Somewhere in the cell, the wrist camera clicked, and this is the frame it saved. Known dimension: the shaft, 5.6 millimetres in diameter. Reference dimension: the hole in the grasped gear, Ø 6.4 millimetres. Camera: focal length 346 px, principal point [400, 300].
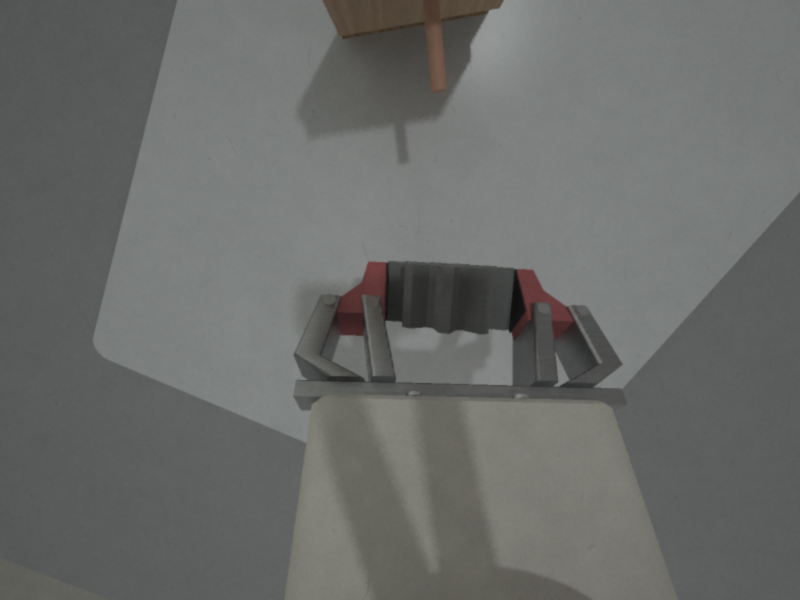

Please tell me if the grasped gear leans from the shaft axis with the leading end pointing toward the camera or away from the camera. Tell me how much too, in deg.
Away, 13.4°
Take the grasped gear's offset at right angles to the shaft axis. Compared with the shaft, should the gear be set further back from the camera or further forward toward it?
Further back
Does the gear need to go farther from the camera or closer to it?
Farther from the camera, by 4.2 mm.
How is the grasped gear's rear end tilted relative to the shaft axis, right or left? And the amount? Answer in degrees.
Left, 9.2°
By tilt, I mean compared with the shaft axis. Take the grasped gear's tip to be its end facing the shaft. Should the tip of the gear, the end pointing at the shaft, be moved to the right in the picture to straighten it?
No
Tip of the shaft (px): [439, 91]
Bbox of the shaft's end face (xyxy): [431, 89, 446, 93]
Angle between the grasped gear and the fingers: 42.0°
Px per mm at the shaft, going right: 2.8
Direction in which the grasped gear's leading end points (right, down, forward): [0.05, -0.99, -0.14]
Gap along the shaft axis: 64.2 mm
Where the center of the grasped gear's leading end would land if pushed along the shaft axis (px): [433, 89]
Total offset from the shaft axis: 4.6 mm
